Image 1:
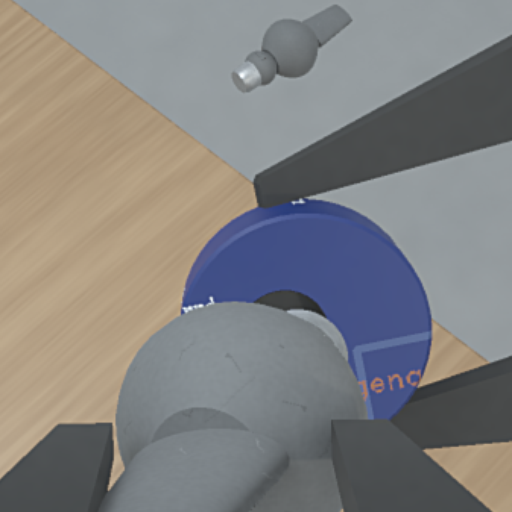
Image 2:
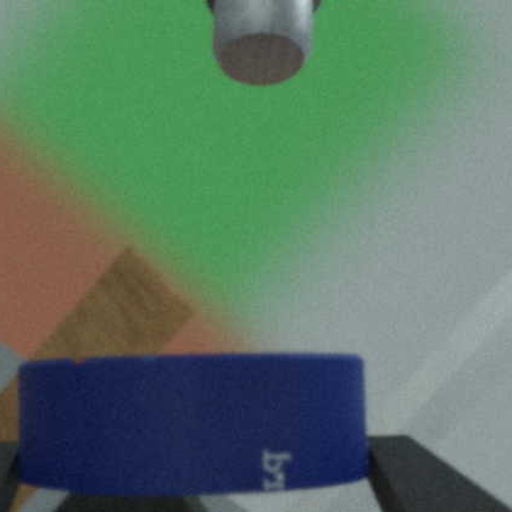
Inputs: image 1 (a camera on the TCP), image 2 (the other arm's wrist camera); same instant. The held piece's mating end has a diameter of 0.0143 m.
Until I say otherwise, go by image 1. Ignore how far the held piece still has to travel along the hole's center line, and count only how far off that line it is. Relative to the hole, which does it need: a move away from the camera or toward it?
away
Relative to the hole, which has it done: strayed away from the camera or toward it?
toward
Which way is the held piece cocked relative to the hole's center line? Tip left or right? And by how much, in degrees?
Right, 16.8°
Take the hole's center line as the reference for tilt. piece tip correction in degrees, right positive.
-16.8
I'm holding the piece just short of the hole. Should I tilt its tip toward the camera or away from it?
Toward the camera.
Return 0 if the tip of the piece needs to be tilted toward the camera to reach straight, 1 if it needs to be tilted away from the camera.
0
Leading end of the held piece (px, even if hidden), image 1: (303, 352)
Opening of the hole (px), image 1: (284, 332)
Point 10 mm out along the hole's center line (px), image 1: (287, 348)
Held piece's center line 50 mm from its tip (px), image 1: (198, 476)
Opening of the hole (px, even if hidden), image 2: (200, 359)
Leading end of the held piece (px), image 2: (260, 60)
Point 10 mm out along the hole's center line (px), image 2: (199, 290)
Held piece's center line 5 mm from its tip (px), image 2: (262, 31)
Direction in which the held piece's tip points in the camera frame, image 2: [-0.09, 0.94, -0.34]
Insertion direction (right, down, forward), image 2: [0.02, 1.00, -0.06]
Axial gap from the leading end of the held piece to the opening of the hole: 43 mm
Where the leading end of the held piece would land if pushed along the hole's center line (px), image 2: (270, 357)
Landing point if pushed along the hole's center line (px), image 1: (286, 282)
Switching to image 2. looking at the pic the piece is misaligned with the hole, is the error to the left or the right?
to the right
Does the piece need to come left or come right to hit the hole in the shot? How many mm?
Left, 10 mm
